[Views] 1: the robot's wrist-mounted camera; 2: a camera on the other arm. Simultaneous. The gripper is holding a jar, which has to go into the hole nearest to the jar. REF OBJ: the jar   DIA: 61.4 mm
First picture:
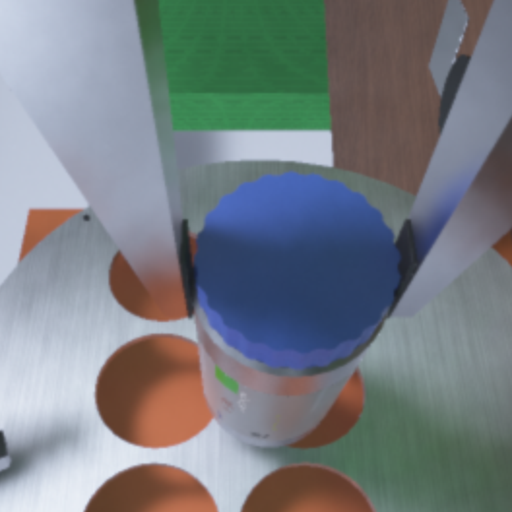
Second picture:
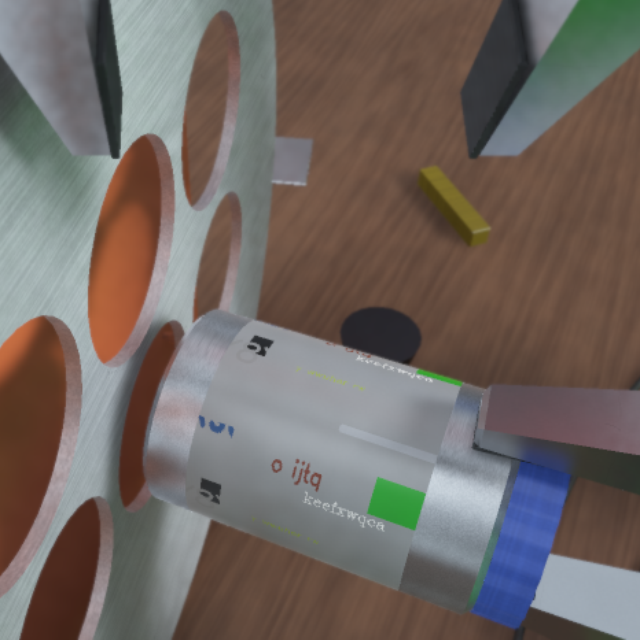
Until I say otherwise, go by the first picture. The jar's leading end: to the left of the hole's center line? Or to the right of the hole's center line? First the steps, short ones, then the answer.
Leading end at [267, 385], hole at [301, 388]
Gap along the axis ≈ 13.1 mm
Pushed straight in, it lands at [265, 397]
Its miss has a component of 32.5 px left
Scale that way ≈ 1.98 px/mm
Offset = 32.5 / 1.98 = 16.4 mm
Answer: Left

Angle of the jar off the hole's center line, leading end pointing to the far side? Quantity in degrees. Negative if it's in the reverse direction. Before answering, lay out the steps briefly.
Leading end at [267, 385]
50 mm back along its center line: [277, 343]
If it were straight, that would be at [275, 329]
The difference has a component of 12.6 px to the near side
At about 2.2 px/mm, that's 12.6 / 2.2 = 5.7 mm
Its back end leans asin(5.7 / 50) = 7° that way, so its leading end points to the far side
Answer: 7

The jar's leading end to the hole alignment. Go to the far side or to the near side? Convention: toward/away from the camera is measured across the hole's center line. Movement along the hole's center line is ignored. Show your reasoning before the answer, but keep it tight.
The first picture: leading end at [267, 385], hole at [301, 388]
The second picture: leading end at [185, 401], hole at [156, 415]
Let g be the gap along the axis, d the offset away from the first picture's camera, and s the offset to the right in the first picture
s ≈ -16.4 mm
In the first picture it looks -3.1 mm out along the axis: 0.45 g + 0.89 d + 0.06 s = -3.1
In the second picture it looks 8.0 mm out along the axis: 0.96 g + 0.2 d + 0.18 s = 8.0
Solving: g = 13.3 mm, d = -9.1 mm
Answer: Far side

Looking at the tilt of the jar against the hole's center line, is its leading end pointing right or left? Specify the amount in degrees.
Left, 2°
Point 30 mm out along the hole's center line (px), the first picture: [308, 359]
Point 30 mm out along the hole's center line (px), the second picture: [242, 435]
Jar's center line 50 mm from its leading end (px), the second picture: [339, 454]
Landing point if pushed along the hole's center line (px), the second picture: [146, 392]

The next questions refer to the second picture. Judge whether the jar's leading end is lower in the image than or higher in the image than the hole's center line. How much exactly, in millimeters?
Higher, 6.5 mm

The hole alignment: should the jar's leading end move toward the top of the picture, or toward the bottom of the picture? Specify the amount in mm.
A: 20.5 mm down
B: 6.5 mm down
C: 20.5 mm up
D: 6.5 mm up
B

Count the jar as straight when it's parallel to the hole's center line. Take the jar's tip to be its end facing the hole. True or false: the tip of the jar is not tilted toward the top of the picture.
False

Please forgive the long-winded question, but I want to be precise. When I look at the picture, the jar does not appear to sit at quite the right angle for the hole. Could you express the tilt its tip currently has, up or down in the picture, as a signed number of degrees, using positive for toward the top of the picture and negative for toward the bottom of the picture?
+6°
